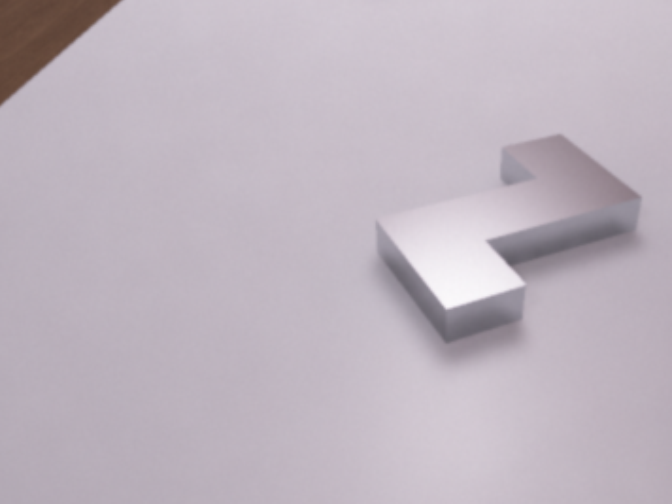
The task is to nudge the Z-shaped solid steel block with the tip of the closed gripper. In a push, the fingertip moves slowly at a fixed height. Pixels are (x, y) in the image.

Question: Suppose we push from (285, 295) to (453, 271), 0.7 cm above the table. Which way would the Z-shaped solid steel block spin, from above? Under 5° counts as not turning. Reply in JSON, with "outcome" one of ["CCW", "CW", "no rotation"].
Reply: {"outcome": "CCW"}
